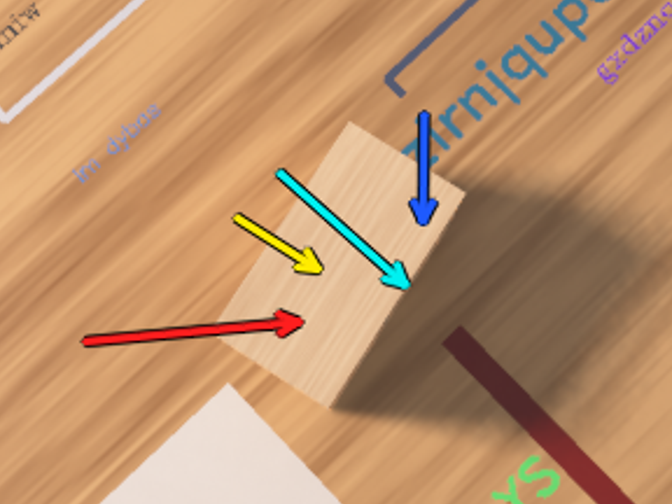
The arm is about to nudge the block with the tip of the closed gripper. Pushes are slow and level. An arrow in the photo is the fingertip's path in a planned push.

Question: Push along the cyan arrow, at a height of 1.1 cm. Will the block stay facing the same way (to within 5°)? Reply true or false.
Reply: false
